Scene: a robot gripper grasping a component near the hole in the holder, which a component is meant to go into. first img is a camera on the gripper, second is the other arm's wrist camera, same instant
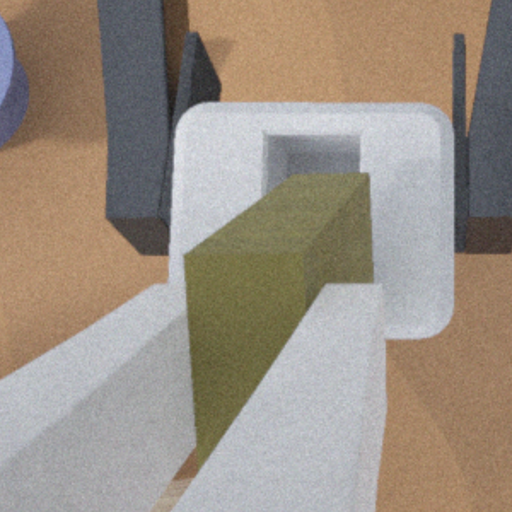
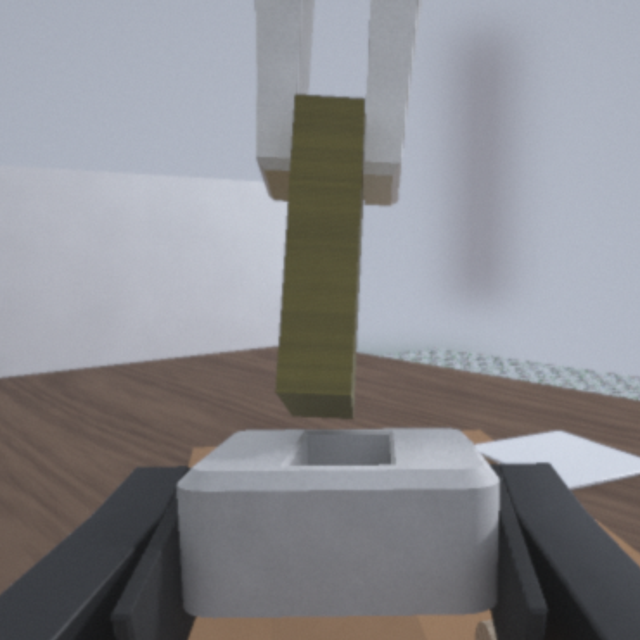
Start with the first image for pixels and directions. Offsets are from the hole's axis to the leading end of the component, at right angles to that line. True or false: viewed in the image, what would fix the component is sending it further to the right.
False
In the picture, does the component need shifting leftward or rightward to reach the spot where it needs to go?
It needs shifting leftward.
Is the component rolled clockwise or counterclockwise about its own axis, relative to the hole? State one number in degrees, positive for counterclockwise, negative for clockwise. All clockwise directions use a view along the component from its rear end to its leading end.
1.2
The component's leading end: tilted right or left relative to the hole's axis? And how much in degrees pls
2.6° right
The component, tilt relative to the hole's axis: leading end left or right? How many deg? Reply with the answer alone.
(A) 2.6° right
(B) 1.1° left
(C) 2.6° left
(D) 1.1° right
A
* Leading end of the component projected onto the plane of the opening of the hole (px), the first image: (339, 256)
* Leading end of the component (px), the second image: (318, 407)
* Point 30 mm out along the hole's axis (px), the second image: (341, 271)
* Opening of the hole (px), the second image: (344, 445)
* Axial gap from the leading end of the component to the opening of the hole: 6 mm
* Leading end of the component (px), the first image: (335, 254)
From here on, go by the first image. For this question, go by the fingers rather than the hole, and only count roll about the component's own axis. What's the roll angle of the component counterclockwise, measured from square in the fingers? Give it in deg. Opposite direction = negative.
1.2
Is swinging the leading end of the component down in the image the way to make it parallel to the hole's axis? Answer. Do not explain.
Yes
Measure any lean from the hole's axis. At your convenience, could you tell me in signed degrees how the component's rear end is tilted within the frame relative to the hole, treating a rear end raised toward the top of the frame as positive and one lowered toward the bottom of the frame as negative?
-17.0°
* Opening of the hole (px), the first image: (311, 222)
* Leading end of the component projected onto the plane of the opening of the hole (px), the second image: (319, 440)
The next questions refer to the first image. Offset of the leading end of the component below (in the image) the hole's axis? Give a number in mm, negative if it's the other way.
6
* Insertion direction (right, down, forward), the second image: [0.01, 0.99, 0.14]
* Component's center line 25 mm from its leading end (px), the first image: (304, 300)
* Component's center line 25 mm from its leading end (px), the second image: (325, 276)
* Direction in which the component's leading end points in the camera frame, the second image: [-0.04, 0.99, -0.15]
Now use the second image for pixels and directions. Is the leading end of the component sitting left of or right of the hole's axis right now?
Left
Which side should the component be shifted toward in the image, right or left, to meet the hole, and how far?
Right, 4 mm
